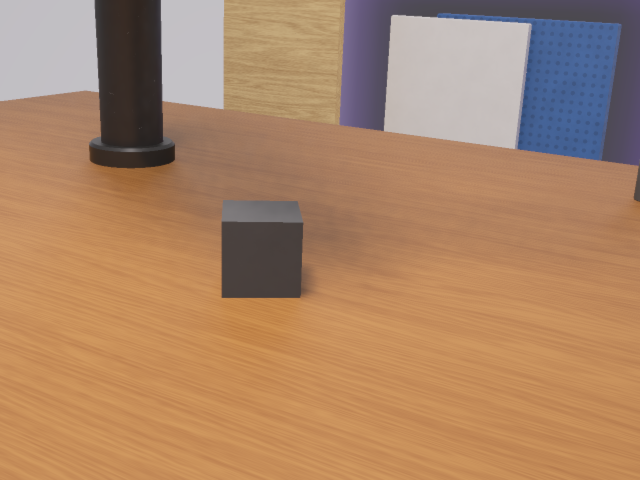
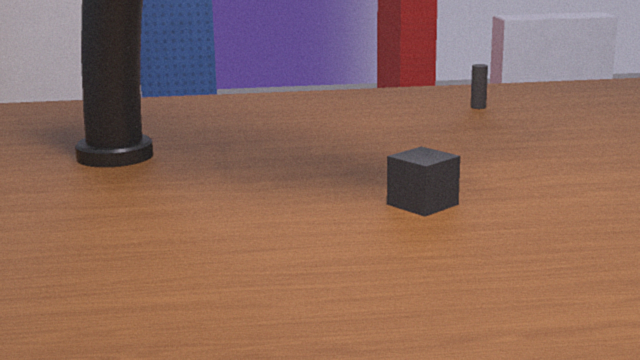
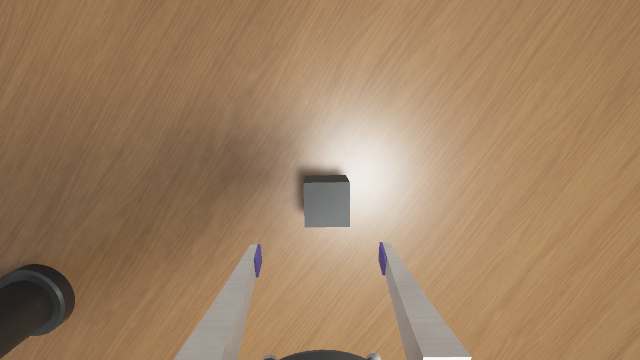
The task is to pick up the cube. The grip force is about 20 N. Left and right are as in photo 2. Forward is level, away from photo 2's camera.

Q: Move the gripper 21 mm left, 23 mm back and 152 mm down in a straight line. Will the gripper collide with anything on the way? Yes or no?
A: No
